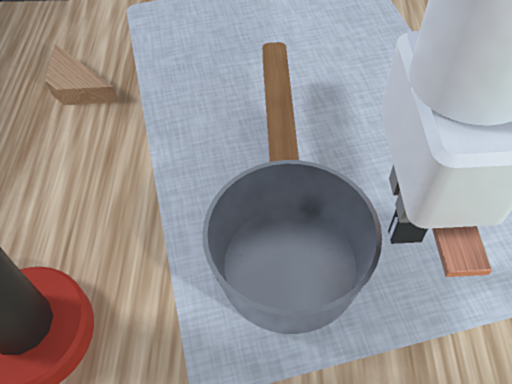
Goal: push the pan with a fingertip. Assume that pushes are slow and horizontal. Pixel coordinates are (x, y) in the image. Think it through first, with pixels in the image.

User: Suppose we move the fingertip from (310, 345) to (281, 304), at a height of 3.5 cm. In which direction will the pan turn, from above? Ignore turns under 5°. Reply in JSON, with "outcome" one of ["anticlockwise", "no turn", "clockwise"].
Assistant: Center of mass: (289, 238)
Looking along the push, its line passes 3.7 cm left of the center of mass.
Pushing on the left turns it clockwise.
Answer: {"outcome": "clockwise"}
